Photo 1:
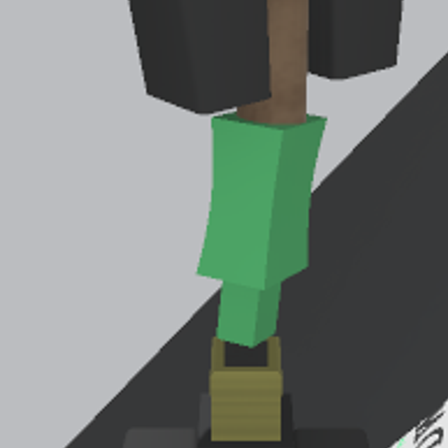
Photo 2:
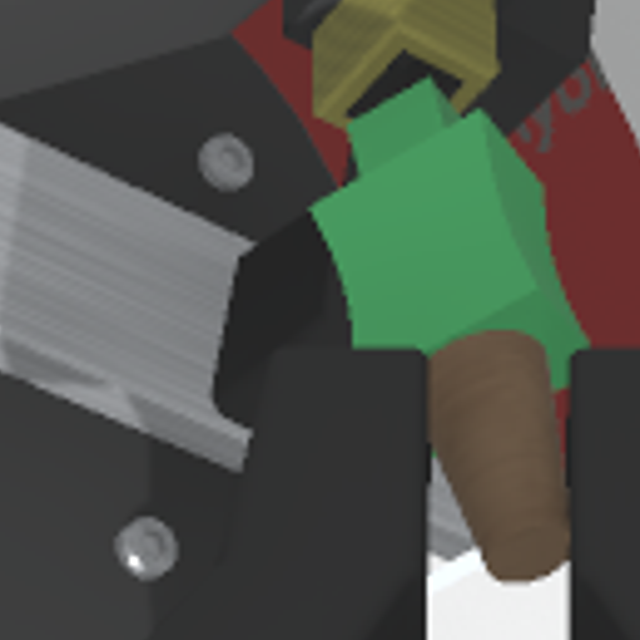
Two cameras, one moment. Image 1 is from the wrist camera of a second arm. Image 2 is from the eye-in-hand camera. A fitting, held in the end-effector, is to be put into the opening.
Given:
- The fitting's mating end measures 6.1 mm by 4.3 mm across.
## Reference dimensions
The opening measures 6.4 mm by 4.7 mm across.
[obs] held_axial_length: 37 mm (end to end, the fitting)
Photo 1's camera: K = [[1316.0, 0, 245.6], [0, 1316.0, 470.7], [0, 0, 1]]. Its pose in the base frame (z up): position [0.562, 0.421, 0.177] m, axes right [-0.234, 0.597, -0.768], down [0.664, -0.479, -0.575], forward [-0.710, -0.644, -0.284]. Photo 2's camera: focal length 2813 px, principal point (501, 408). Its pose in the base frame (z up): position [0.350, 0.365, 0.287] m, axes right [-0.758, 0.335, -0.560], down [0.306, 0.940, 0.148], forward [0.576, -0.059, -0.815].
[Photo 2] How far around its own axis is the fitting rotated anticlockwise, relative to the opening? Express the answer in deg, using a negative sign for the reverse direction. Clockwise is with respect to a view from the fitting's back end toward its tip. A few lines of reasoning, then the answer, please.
Across its tip, its midline runs from (364, 144) to (446, 96)
Matched to the opening, that would run from (378, 154) to (432, 86)
So it's rolled about 25° clockwise
=> -25

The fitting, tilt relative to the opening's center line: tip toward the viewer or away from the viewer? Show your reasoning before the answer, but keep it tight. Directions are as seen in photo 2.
If it were straight, the fitting would be seen about 42° from end-on
It's seen about 40° from end-on
Its back end leans 42 - 40 = 2° toward the viewer, so its tip points away from the viewer
=> away

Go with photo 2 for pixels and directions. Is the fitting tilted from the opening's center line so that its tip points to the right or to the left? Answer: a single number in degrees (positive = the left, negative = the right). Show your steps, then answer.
Tip at (405, 120)
30 mm back along its center line: (502, 457)
If it were straight, that would be at (411, 482)
The difference has a component of 91.5 px to the right
At about 18.14 px/mm, that's 91.5 / 18.14 = 5.0 mm
Its back end leans asin(5.0 / 30) = 10° that way, so its tip points to the left
=> +10

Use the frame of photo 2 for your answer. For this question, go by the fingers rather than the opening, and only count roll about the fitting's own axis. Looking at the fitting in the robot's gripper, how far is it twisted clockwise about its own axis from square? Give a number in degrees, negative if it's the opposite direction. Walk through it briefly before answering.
Across its tip, its midline runs from (364, 144) to (446, 96)
Square in the fingers, that would run from (356, 126) to (452, 114)
So it's rolled about 30° anticlockwise
=> -30
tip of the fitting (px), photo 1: (246, 336)
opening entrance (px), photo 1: (246, 353)
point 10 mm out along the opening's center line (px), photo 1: (246, 269)
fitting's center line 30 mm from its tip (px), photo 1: (278, 52)
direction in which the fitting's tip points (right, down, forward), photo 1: [-0.11, 0.91, 0.41]
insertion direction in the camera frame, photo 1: [0.00, 0.85, 0.53]
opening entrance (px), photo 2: (404, 98)
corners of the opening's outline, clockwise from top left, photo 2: (403, 50), (464, 82), (406, 144), (345, 114)
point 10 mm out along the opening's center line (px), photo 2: (406, 207)
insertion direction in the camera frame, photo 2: [-0.03, -0.74, 0.67]
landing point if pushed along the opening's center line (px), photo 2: (404, 98)
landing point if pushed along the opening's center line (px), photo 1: (246, 353)
